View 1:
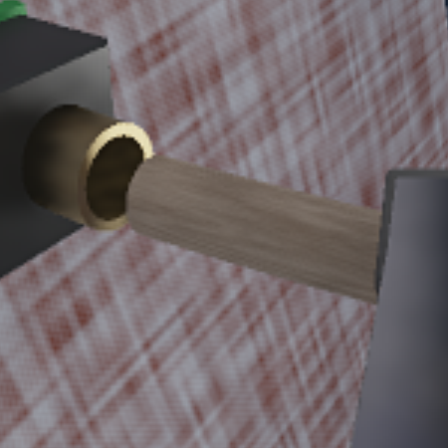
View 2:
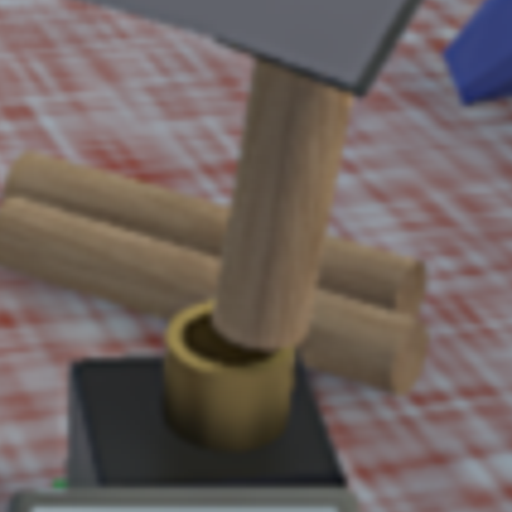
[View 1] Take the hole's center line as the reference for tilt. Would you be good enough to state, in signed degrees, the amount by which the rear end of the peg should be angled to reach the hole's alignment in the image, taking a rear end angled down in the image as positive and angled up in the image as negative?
+3°
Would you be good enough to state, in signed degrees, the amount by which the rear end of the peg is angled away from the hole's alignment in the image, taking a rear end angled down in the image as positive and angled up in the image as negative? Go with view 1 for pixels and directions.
-3°
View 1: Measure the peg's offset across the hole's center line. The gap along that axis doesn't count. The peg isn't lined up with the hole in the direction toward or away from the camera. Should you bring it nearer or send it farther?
Nearer
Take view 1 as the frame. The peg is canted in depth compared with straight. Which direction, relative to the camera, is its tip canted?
Toward the camera
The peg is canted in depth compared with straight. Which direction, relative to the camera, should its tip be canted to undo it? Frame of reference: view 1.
Away from the camera
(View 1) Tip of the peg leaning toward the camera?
Yes
